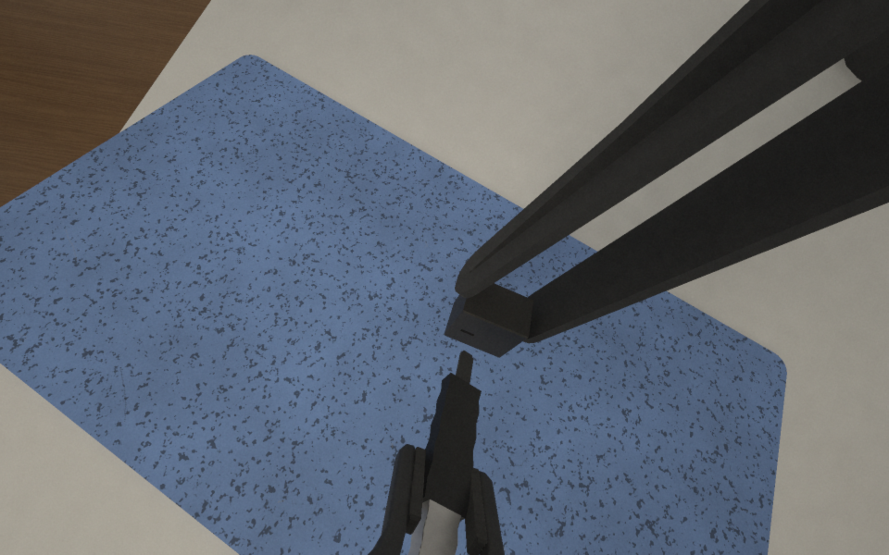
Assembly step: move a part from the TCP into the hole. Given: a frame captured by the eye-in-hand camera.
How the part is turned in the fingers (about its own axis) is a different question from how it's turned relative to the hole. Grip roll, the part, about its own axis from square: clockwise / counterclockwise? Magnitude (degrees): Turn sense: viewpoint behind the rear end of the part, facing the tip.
Can't tell exactly from this view: somewhere between 32° clockwise and 0°. I'd look again from closer, or from another side.

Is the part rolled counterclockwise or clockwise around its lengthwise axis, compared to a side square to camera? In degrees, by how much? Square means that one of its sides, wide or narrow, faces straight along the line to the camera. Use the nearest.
Can't tell exactly from this view: probably between 35° clockwise and 2° clockwise. I'd look again from closer, or from another side.

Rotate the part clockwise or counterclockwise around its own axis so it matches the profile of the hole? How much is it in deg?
Hard to tell from this view: somewhere between 9° clockwise and 23° counterclockwise. I'd look again from closer, or from another side.

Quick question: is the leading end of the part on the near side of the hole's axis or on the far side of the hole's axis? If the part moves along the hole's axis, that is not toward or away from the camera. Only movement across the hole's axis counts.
Near side

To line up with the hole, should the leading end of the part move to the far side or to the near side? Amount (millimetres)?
Far side, 10 mm

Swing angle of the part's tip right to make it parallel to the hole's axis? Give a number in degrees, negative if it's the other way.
3

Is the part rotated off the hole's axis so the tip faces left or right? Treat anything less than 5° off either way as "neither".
neither

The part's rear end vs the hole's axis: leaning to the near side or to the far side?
Near side

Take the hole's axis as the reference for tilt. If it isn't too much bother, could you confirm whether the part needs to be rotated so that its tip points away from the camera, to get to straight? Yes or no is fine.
No

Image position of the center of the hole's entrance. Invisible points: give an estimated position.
(467, 332)

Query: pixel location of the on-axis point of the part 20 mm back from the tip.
(457, 409)

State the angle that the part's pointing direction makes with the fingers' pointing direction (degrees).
20°

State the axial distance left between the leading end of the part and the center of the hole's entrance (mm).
12 mm

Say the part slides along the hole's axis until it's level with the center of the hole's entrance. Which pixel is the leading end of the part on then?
(475, 320)
